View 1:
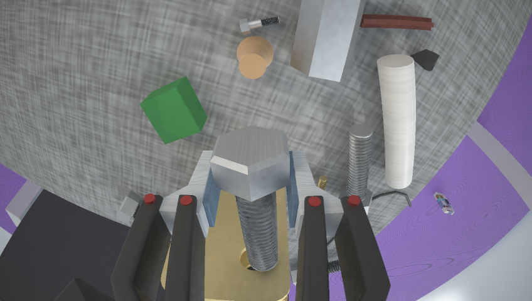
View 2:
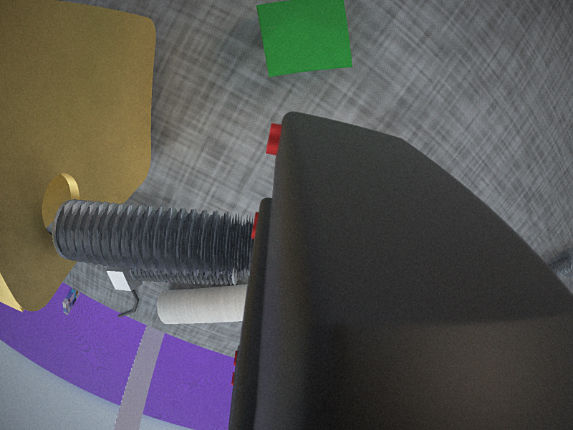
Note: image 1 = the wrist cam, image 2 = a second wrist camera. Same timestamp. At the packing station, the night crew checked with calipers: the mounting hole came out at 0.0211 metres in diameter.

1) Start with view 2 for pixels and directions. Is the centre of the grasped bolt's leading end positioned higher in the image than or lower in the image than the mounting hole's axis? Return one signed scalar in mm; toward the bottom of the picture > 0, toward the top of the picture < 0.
7

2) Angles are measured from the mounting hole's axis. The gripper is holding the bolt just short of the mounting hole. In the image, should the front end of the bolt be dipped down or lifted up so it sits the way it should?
up

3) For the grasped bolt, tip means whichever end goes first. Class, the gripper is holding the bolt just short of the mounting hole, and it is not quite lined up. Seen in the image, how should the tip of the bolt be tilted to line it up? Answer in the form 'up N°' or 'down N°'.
up 3°
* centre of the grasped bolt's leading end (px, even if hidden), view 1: (263, 259)
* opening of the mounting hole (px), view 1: (254, 257)
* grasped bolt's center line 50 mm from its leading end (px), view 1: (257, 210)
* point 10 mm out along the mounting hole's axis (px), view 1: (254, 250)
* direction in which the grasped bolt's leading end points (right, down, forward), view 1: [0.06, 0.84, 0.54]
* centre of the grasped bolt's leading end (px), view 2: (68, 229)
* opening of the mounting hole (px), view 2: (62, 205)
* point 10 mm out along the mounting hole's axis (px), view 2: (84, 209)
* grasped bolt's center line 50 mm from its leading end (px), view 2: (213, 244)
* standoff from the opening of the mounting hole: 4 mm
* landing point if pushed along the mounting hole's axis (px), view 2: (60, 227)
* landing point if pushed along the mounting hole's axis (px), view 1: (263, 262)
